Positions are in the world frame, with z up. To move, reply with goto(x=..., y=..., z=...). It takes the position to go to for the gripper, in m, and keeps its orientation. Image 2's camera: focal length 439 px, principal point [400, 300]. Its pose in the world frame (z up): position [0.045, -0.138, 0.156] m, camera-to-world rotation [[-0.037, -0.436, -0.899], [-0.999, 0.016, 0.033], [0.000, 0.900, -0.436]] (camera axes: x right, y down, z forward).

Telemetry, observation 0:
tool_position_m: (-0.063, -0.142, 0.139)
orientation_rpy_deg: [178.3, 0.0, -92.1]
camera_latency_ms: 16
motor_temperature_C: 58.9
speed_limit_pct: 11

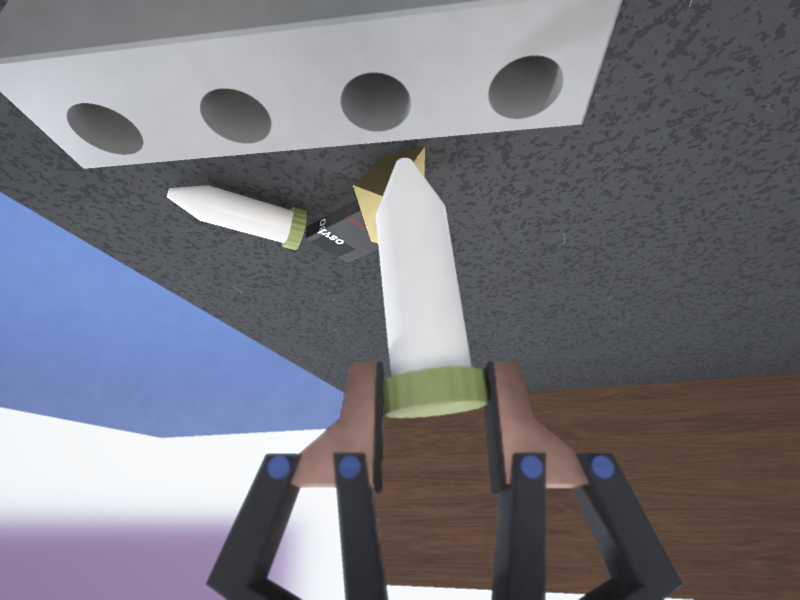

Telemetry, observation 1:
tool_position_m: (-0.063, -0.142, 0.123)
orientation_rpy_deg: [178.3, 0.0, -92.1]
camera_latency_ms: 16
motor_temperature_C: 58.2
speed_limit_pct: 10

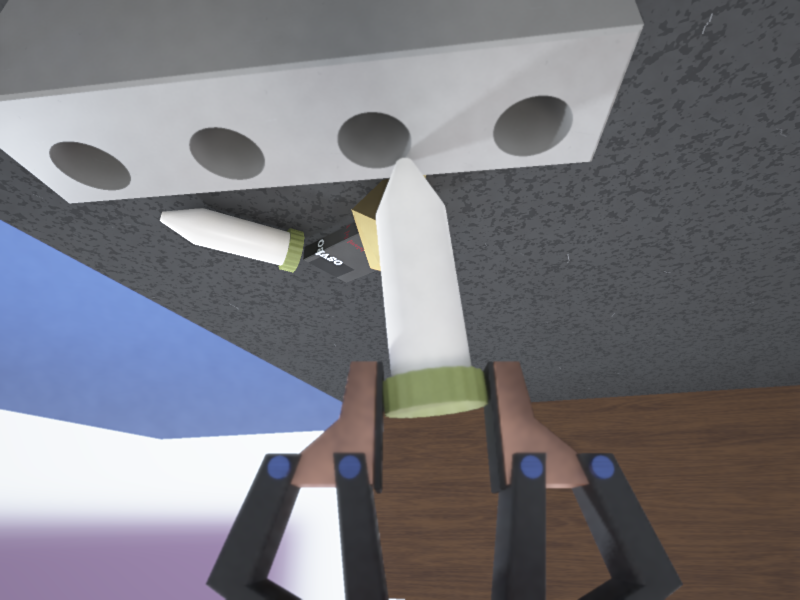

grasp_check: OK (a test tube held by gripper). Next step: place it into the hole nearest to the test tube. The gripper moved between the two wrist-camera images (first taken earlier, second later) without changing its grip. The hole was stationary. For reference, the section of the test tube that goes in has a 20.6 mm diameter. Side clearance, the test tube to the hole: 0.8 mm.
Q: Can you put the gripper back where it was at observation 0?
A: goto(x=-0.063, y=-0.142, z=0.139)
